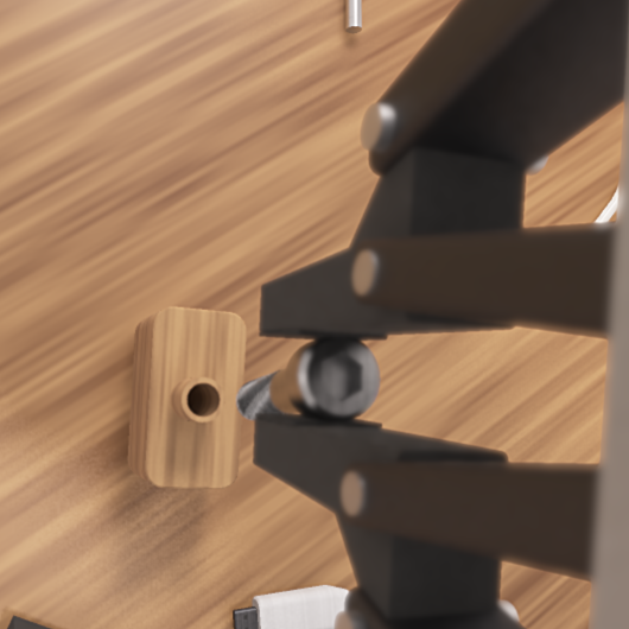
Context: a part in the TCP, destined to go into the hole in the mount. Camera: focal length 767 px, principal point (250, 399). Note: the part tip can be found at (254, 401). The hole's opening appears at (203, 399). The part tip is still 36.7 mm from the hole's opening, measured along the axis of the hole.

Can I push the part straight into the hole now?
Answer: No. Tilt the part's back end 2° right and 5° down in the image, pivoting on its tip. Shift the part 0.7 mm left. Then guide it straight in.
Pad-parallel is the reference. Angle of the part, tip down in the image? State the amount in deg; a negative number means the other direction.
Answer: 8
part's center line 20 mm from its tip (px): (288, 391)
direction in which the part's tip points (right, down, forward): [-0.28, 0.08, 0.96]
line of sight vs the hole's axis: 15°
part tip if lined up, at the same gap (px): (251, 401)
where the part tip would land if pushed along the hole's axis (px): (206, 399)
